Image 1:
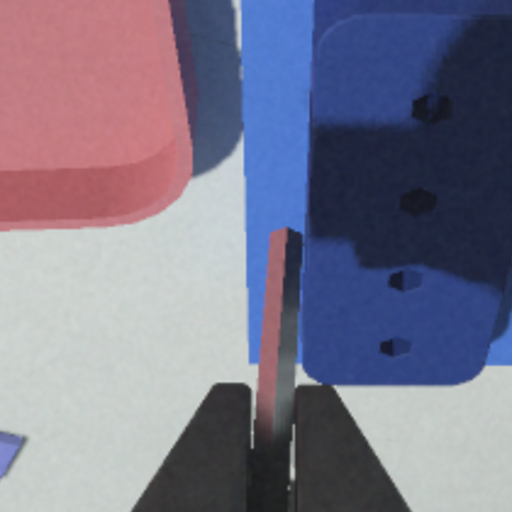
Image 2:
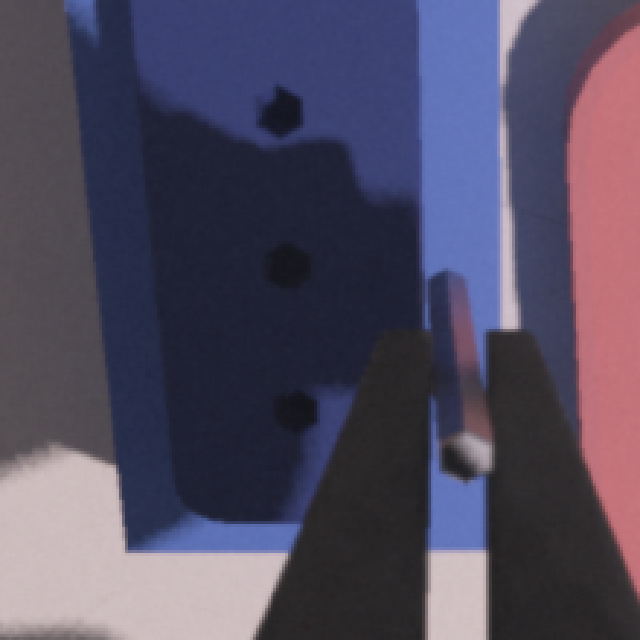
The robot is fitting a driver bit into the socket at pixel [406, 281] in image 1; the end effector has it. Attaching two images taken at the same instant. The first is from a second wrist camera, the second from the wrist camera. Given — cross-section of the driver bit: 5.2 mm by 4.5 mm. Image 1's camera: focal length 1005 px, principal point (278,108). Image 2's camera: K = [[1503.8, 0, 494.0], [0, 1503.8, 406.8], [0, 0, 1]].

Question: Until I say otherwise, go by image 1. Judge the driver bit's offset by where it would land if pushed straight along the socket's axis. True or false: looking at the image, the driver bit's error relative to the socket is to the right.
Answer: False
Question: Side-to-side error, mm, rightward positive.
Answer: -17 mm
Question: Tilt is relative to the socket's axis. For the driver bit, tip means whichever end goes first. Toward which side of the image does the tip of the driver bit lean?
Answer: Right
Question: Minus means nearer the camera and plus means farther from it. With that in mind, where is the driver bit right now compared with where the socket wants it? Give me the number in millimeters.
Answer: -21 mm
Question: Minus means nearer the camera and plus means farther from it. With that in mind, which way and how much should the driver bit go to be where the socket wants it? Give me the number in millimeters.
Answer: +21 mm
